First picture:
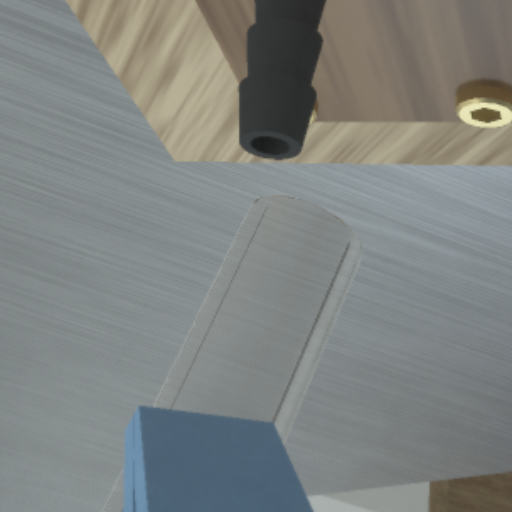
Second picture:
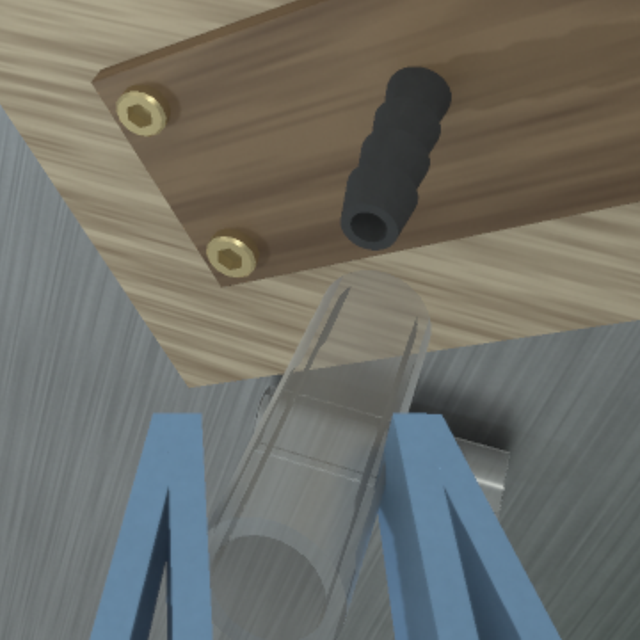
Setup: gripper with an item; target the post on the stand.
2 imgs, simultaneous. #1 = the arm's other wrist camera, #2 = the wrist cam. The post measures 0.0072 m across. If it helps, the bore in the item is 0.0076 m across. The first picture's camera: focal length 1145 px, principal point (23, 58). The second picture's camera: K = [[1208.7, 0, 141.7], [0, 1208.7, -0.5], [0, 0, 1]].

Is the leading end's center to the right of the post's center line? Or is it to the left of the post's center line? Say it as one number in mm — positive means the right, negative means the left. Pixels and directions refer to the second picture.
3.4
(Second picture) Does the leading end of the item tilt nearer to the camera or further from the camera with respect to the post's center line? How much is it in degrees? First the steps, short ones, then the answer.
If it were straight, the item would be seen about 46° from end-on
It's seen about 29° from end-on
Its rear end leans 46 - 29 = 17° nearer to the camera, so its leading end points further from the camera
Answer: 17 degrees further
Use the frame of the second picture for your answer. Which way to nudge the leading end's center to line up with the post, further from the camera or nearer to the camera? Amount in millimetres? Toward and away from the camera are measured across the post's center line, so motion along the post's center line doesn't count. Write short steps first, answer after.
The second picture: leading end at (375, 320), post at (368, 227)
The first picture: leading end at (306, 229), post at (270, 145)
Let g be the gap along the axis, d the offset away from the second picture's camera, and s the offset to the right in the second picture
s ≈ 3.4 mm
In the second picture it looks 7.6 mm out along the axis: 0.67 g + 0.75 d - 0.02 s = 7.6
In the first picture it looks 3.9 mm across the axis (right is positive): 0.91 d + 0.41 s = 3.9
Solving: g = 8.4 mm, d = 2.8 mm
Answer: 2.8 mm nearer
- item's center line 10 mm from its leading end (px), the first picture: (261, 329)
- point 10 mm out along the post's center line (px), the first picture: (256, 247)
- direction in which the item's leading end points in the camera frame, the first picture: [0.48, -0.74, 0.47]
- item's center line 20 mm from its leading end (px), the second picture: (326, 441)
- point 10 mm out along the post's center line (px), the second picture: (342, 297)
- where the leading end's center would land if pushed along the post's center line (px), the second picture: (395, 260)
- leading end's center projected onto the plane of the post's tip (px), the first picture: (315, 142)
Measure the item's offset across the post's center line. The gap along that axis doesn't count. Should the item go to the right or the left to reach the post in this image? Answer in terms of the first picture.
The left
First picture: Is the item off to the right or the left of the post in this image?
The right
